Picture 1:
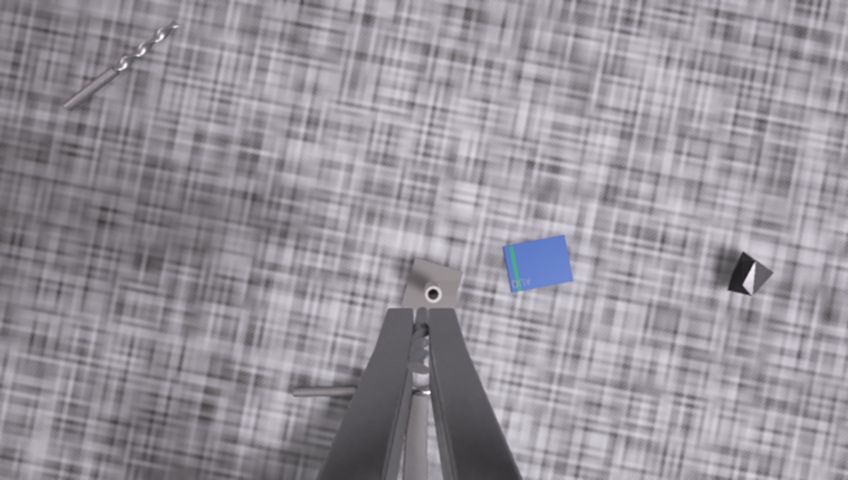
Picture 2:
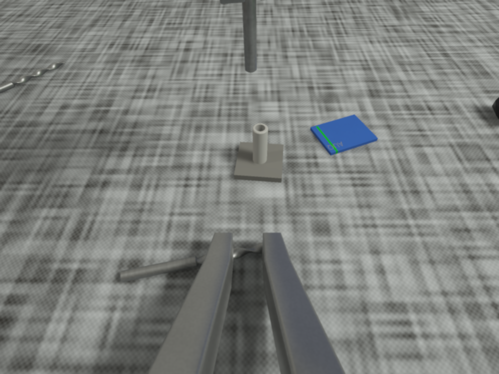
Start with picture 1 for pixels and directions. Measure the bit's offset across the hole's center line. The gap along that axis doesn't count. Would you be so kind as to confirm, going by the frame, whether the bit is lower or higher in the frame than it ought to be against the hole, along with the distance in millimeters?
Lower, 2.8 mm
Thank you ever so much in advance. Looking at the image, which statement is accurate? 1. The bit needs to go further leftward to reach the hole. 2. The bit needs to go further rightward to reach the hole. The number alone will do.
2
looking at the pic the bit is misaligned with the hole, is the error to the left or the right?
to the left
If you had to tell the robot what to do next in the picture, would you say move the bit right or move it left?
I'd say move it right.
